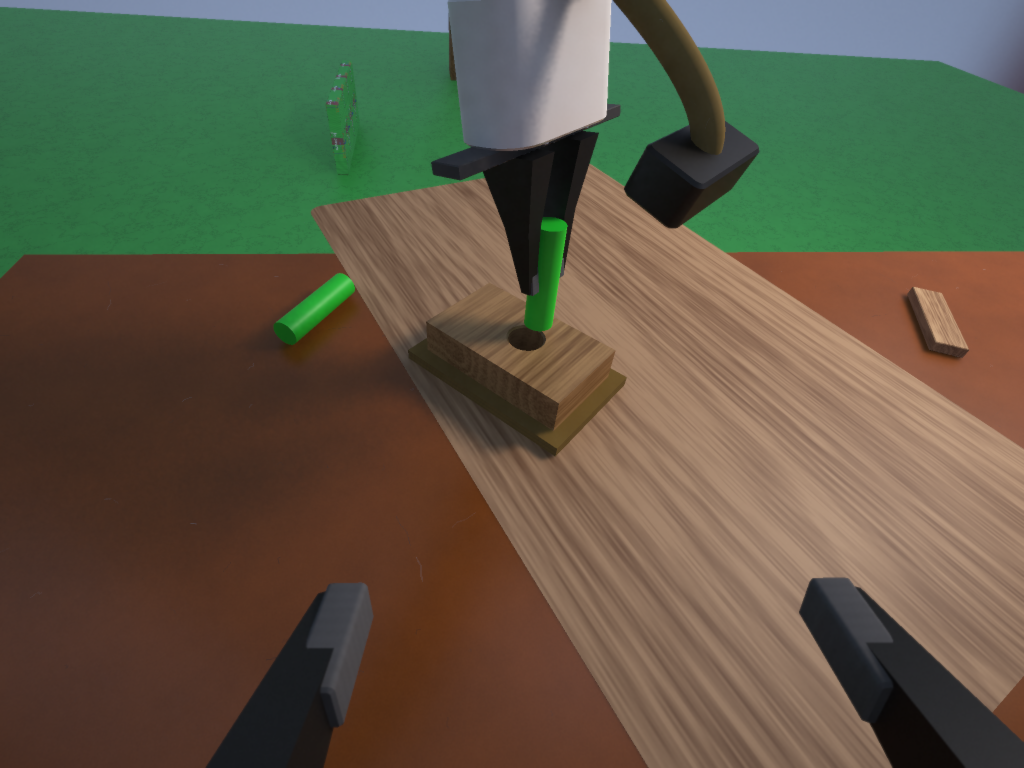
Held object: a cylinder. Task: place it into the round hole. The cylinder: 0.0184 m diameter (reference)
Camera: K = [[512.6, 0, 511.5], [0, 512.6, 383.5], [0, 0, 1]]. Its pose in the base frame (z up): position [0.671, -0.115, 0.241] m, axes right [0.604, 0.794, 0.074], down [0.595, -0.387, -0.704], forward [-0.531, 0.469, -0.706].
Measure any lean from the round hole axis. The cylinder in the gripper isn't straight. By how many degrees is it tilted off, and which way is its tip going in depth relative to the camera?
3°, tip toward the camera
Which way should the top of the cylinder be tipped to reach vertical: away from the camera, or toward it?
toward
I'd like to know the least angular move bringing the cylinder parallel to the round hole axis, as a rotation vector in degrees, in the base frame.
[2, 2, 0]
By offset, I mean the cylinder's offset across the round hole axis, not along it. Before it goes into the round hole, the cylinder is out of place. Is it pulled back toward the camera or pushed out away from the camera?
Pushed out
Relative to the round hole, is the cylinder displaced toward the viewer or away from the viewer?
Away from the viewer
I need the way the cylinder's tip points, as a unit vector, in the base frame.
[0.04, -0.03, -1.00]
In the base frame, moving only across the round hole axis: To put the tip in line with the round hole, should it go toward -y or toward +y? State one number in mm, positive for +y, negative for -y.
-11.2
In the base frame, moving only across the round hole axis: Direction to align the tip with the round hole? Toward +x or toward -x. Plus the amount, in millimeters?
2.5 mm +x
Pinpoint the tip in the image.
(538, 322)
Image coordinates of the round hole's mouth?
(526, 337)
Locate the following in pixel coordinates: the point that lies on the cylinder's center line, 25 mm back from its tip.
(542, 289)
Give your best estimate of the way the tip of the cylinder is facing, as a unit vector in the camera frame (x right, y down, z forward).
[-0.07, 0.74, 0.67]
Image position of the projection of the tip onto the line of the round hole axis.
(526, 330)
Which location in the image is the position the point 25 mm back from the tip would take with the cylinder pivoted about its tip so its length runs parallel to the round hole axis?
(542, 290)
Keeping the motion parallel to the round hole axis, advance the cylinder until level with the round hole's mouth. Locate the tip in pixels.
(537, 329)
